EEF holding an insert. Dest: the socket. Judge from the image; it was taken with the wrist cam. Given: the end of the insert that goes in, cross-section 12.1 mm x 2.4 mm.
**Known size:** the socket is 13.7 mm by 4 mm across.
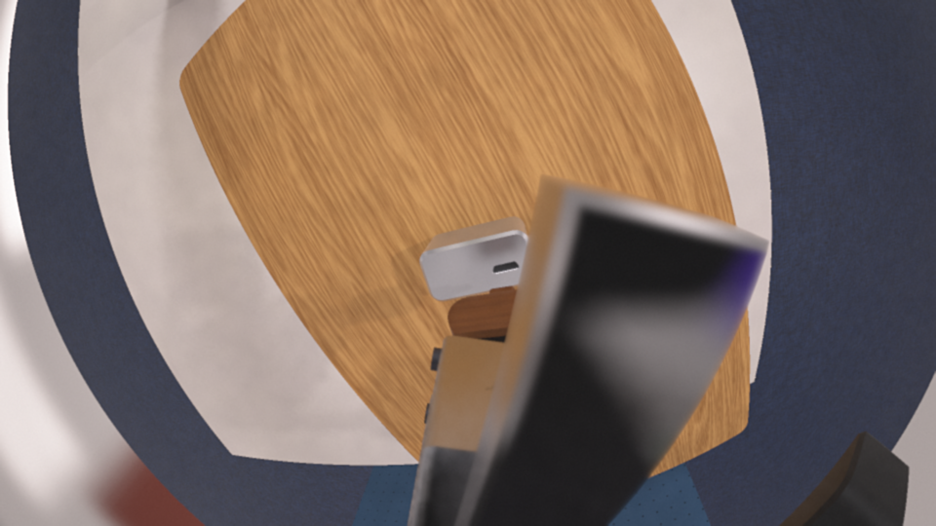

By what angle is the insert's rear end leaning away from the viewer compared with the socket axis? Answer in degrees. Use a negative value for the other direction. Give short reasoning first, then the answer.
Tip at (501, 289)
30 mm back along its center line: (492, 325)
If it were straight, that would be at (502, 324)
The difference has a component of 1.8 px away from the viewer
At about 2.37 px/mm, that's 1.8 / 2.37 = 0.8 mm
Its rear end leans asin(0.8 / 30) = 2° that way, so its tip points toward the viewer
So: 2
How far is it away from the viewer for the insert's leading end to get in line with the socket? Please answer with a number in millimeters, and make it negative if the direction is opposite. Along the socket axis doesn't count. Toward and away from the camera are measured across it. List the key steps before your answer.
Tip at (501, 289), socket at (505, 267)
Gap along the axis ≈ 25.5 mm
Pushed straight in, it lands at (501, 268)
Its miss has a component of 1.1 px away from the viewer
Scale that way ≈ 1.83 px/mm
Offset = 1.1 / 1.83 = 0.6 mm
So: -0.6
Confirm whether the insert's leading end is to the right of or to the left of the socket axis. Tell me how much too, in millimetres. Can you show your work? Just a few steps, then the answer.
Tip at (501, 289), socket at (505, 267)
Gap along the axis ≈ 25.5 mm
Pushed straight in, it lands at (501, 268)
Its miss has a component of 3.6 px to the left
Scale that way ≈ 1.96 px/mm
Offset = 3.6 / 1.96 = 1.8 mm
So: left, 1.8 mm
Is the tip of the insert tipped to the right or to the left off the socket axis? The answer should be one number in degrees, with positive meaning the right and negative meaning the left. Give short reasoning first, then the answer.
Tip at (501, 289)
30 mm back along its center line: (492, 325)
If it were straight, that would be at (502, 324)
The difference has a component of 9.2 px to the left
At about 2.76 px/mm, that's 9.2 / 2.76 = 3.3 mm
Its rear end leans asin(3.3 / 30) = 6° that way, so its tip points to the right
So: 6
